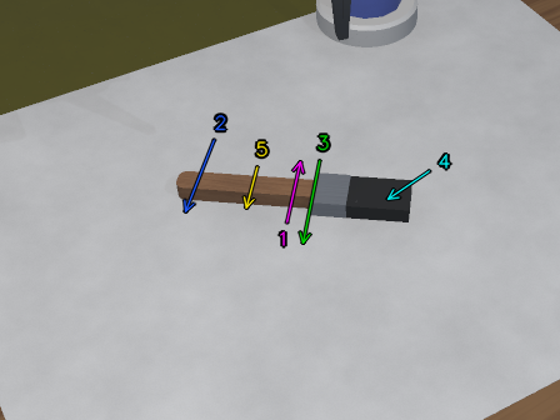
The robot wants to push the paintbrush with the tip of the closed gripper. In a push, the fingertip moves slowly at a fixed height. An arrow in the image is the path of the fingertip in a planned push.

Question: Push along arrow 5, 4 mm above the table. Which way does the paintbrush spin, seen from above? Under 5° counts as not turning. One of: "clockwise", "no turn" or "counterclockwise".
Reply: counterclockwise
